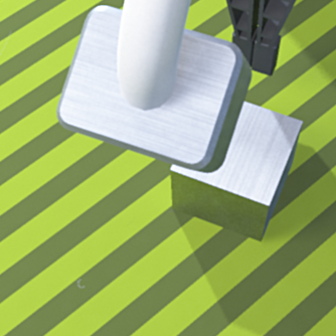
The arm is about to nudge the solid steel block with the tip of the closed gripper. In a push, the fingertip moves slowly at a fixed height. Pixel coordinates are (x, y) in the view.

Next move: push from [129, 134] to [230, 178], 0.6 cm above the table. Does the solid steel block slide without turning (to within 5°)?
Yes.
